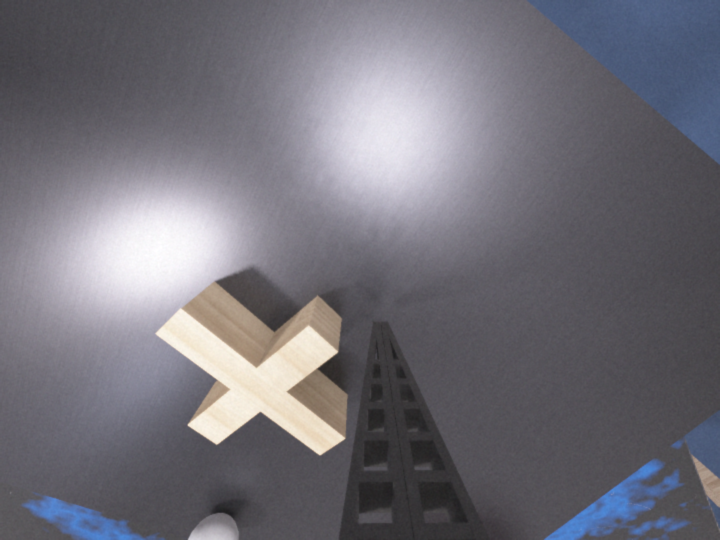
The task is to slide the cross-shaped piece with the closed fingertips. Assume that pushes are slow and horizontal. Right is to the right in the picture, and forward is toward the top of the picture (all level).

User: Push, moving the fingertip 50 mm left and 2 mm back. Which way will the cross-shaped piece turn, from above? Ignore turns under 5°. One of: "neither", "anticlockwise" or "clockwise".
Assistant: anticlockwise

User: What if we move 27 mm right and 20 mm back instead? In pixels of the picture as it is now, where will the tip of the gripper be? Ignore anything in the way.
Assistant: [434, 360]

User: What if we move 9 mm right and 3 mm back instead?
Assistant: [399, 330]
